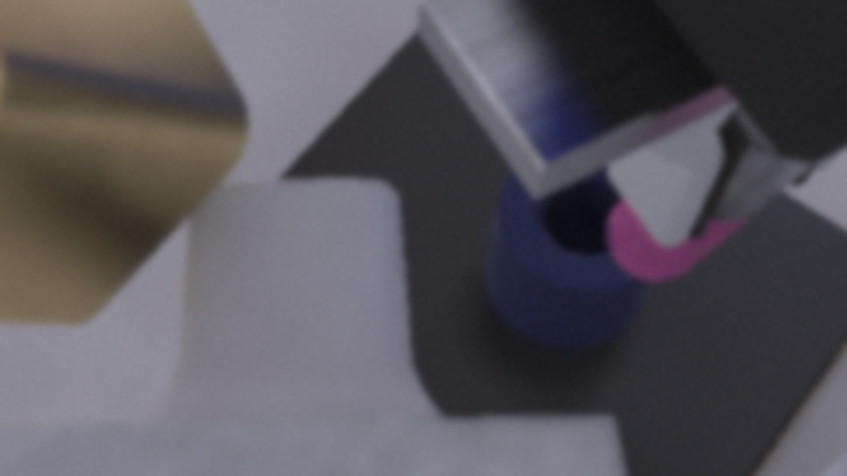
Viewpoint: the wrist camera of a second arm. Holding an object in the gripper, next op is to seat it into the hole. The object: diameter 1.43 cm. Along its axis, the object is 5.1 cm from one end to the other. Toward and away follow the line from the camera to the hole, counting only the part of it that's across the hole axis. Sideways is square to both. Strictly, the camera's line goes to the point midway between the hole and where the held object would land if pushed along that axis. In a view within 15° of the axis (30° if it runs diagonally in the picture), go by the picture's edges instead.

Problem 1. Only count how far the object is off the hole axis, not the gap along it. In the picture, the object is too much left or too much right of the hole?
Too much right
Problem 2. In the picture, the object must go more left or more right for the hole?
More left
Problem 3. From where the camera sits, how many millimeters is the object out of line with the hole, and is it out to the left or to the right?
11.0 mm, to the right
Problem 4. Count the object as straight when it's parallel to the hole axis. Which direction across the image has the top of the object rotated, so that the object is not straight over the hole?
Right
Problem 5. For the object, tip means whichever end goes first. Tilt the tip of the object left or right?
Right
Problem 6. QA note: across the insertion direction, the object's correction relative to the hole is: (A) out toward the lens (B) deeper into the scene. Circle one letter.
B
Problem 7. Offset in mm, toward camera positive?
12.4 mm
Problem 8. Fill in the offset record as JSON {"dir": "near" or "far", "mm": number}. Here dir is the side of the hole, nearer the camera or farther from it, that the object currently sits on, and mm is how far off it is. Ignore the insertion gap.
{"dir": "near", "mm": 12.4}
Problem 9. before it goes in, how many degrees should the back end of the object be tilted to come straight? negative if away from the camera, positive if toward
-7°
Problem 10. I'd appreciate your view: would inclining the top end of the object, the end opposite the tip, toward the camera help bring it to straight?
No
